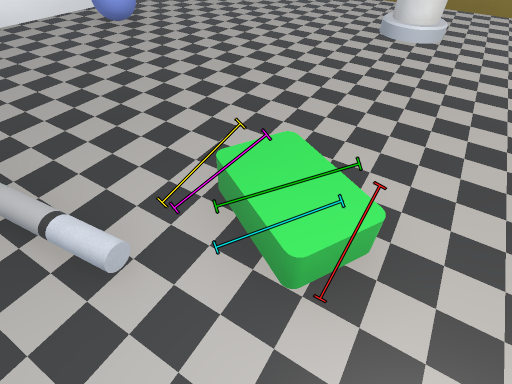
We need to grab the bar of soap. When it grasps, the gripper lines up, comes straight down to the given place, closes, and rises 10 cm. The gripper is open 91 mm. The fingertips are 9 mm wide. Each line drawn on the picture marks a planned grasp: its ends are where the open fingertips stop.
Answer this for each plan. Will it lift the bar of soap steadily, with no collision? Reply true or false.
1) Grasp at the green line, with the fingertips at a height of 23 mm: true
